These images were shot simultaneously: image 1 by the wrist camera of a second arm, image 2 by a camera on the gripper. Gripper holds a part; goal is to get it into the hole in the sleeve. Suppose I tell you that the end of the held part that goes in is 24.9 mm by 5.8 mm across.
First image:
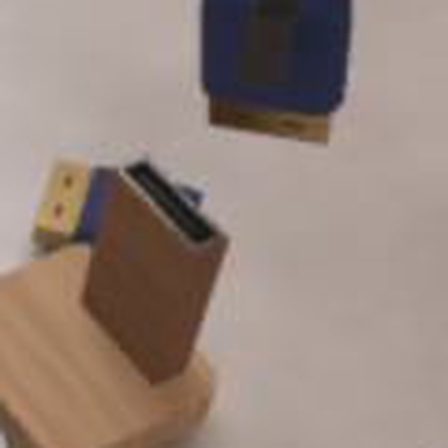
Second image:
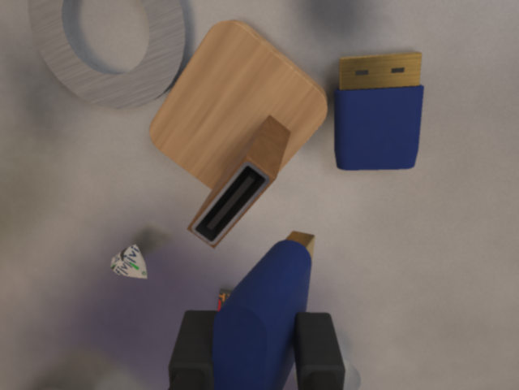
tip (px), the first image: [270, 125]
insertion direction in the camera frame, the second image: [0.16, -0.43, 0.89]

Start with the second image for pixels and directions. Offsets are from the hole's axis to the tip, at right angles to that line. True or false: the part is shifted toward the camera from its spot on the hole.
False

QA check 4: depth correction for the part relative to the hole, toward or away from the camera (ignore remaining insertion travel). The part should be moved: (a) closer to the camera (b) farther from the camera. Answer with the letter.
a

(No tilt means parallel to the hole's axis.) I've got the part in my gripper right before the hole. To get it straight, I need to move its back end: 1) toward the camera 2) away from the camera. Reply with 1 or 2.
2

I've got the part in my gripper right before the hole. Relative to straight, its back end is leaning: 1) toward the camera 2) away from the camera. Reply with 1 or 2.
1

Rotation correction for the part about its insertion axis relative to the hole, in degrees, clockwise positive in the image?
+35.8

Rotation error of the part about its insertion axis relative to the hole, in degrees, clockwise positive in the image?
-35.8
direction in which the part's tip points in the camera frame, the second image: [0.36, -0.24, 0.90]
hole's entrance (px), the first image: [169, 201]
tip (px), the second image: [298, 278]

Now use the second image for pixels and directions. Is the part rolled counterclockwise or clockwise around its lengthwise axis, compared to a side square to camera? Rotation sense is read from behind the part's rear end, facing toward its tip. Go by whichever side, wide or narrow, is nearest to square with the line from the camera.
counterclockwise

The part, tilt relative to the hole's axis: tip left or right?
right

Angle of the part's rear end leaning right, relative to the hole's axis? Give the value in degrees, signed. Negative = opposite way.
-13.8
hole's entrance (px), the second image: [228, 205]

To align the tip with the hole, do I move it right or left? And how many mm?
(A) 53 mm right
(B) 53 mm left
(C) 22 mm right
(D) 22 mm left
D
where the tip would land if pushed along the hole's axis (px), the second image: [301, 256]
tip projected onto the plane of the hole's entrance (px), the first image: [258, 160]
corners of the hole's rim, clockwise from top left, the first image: [121, 169], [145, 159], [219, 235], [195, 245]
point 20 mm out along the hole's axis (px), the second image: [207, 247]
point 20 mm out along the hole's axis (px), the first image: [190, 126]
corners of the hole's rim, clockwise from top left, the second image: [247, 164], [266, 179], [212, 242], [194, 229]
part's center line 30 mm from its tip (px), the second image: [254, 351]
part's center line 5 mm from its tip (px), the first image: [271, 108]
